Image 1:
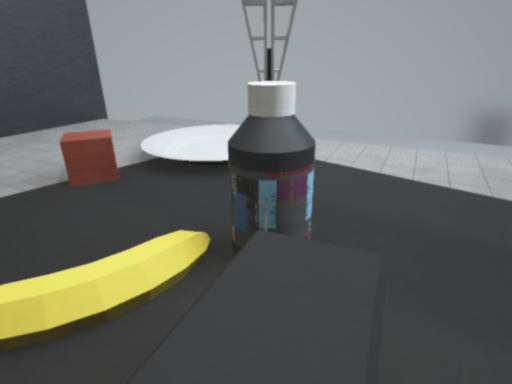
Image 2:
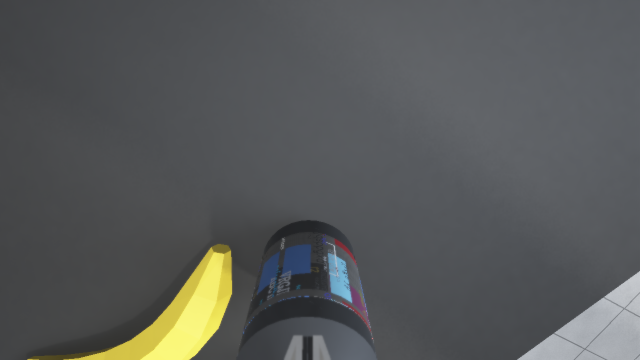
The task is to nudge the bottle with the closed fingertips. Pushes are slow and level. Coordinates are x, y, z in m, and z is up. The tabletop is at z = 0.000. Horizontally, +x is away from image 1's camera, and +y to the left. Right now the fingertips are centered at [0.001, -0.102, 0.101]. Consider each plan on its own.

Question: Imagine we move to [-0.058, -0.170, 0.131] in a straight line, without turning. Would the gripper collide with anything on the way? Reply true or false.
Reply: false

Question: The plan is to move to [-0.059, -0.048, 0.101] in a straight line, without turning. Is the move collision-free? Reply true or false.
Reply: true
